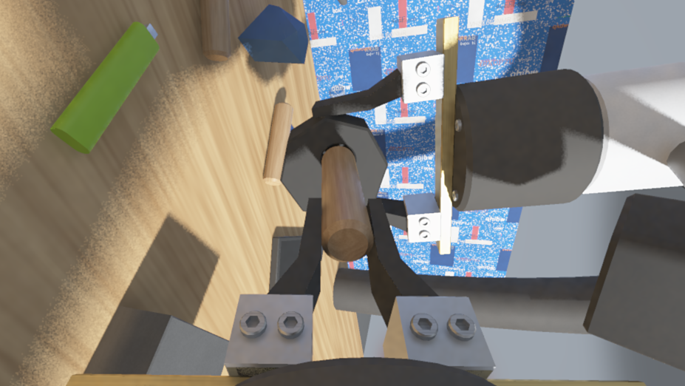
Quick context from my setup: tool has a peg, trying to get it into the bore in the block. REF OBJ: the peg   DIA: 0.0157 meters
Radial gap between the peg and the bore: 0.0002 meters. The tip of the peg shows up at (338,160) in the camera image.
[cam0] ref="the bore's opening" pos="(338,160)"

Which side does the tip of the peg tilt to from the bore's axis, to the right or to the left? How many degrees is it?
0°
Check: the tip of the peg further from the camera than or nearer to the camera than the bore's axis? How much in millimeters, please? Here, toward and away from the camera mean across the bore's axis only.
0.0 mm
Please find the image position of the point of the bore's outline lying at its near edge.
(336,144)
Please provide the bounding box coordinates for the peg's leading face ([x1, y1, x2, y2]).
[325, 148, 350, 172]
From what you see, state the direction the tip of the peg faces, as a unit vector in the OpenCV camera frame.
[0.00, -0.49, 0.87]
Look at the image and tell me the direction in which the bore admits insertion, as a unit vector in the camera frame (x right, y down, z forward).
[0.00, -0.49, 0.87]
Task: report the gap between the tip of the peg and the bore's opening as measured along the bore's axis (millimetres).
0.2 mm
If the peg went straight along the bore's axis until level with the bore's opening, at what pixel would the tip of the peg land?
(338,160)
